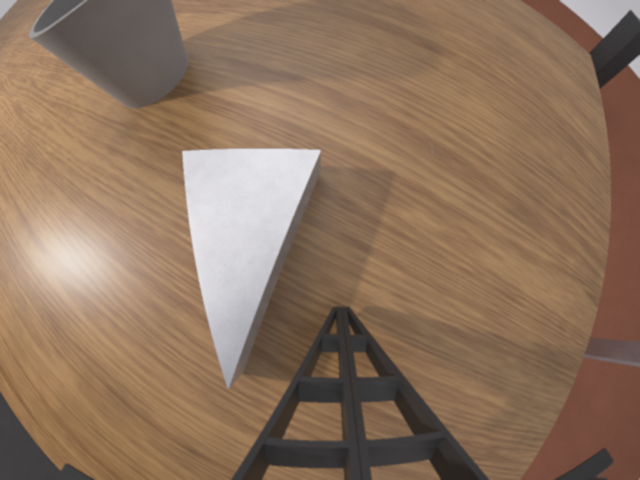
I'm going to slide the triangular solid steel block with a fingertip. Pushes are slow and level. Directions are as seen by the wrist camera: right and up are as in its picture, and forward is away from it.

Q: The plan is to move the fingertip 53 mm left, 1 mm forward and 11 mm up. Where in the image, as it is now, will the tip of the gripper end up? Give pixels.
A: (218, 283)

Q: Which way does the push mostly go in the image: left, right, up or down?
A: left

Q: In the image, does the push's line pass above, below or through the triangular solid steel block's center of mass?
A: Below it

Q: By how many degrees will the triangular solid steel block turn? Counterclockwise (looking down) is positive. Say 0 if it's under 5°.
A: -31
